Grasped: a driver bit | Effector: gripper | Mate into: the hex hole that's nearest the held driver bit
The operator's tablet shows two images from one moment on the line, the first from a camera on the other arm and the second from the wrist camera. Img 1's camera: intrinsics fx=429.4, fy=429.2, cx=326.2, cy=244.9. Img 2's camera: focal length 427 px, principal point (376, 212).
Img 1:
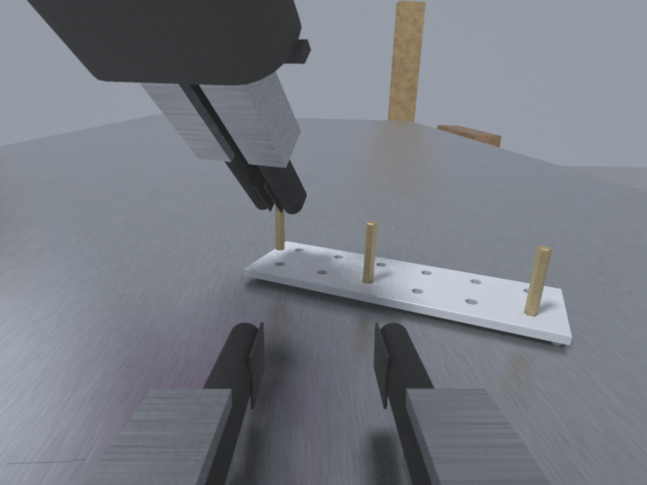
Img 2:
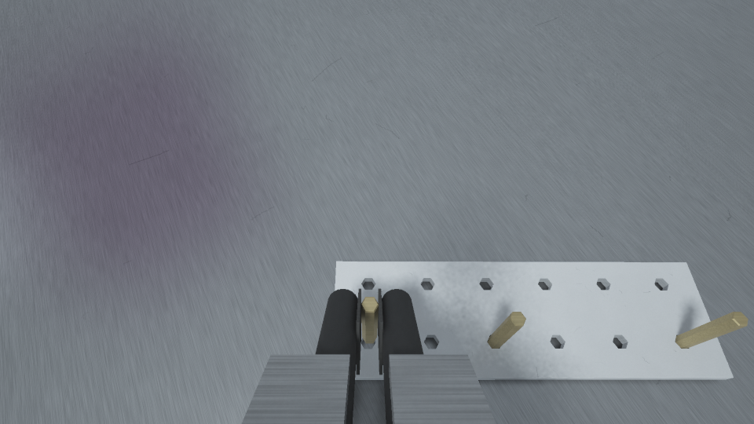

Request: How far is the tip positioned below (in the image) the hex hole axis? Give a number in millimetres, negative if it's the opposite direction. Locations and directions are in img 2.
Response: 0.7
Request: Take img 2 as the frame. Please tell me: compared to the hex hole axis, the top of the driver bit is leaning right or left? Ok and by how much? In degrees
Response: 0°
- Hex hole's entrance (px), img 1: (279, 264)
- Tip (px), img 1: (280, 249)
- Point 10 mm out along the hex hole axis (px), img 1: (279, 251)
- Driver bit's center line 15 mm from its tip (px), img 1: (279, 228)
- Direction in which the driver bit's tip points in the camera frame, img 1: [-0.03, 0.94, 0.35]
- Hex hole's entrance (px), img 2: (368, 341)
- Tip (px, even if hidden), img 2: (369, 337)
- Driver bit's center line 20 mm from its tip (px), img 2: (369, 325)
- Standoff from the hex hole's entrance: 11.9 mm
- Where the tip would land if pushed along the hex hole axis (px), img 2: (369, 343)
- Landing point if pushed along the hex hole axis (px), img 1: (280, 264)
